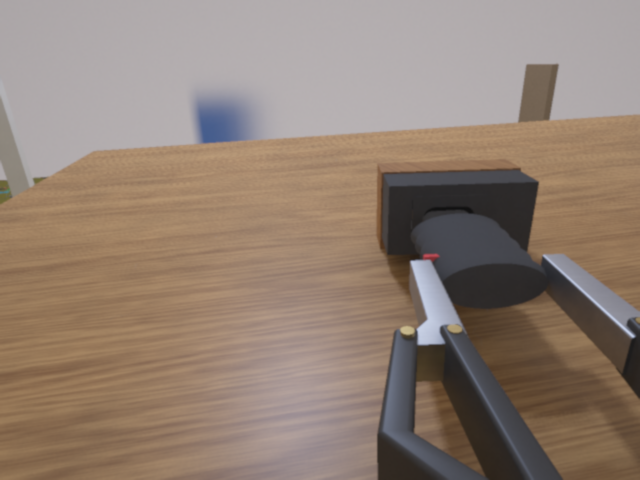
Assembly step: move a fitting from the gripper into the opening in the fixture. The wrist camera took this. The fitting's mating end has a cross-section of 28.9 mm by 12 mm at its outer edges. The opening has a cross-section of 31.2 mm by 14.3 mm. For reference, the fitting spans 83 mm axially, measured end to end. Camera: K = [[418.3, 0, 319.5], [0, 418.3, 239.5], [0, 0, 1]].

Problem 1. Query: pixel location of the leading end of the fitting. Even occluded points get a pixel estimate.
(445, 219)
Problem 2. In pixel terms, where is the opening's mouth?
(448, 217)
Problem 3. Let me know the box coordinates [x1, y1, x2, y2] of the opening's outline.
[423, 206, 474, 228]
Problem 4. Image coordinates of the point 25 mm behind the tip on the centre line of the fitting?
(456, 235)
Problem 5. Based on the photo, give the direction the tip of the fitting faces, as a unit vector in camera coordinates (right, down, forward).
[0.03, -0.39, 0.92]
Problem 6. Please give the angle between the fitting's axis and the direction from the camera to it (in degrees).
25
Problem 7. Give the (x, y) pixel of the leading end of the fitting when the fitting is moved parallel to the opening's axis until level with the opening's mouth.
(444, 218)
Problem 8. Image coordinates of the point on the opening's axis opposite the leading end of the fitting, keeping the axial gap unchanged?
(449, 218)
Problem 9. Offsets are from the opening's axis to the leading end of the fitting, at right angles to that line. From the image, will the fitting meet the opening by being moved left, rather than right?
No
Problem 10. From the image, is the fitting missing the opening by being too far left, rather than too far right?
Yes
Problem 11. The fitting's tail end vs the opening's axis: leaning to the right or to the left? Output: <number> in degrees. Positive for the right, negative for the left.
0
